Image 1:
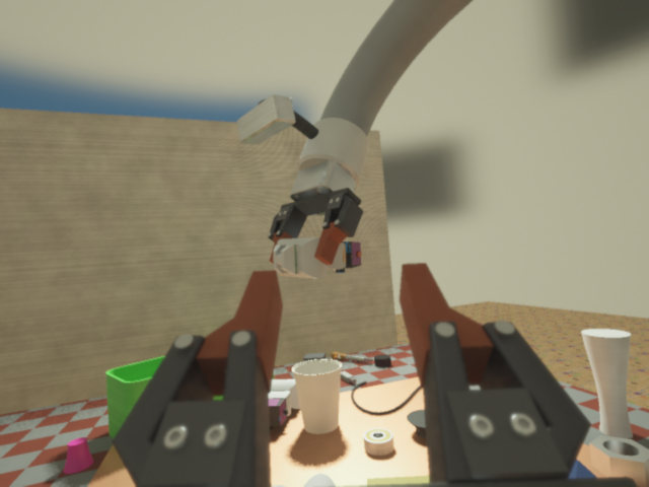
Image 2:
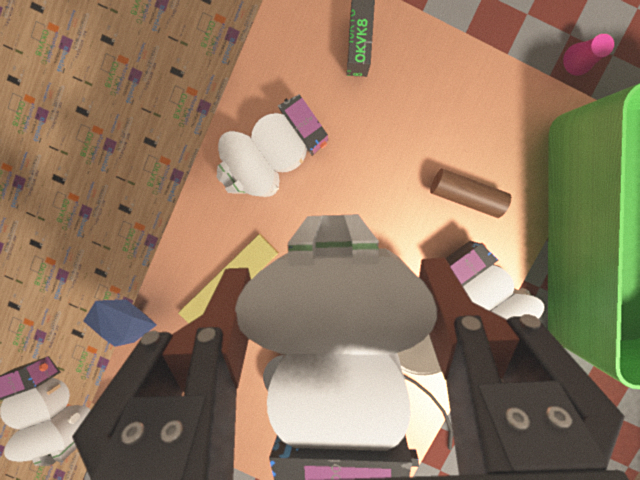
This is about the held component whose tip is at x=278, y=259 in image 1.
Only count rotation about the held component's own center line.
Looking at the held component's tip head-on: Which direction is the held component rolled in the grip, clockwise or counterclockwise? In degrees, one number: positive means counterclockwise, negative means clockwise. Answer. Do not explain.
-4
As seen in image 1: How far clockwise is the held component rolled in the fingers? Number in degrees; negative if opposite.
4
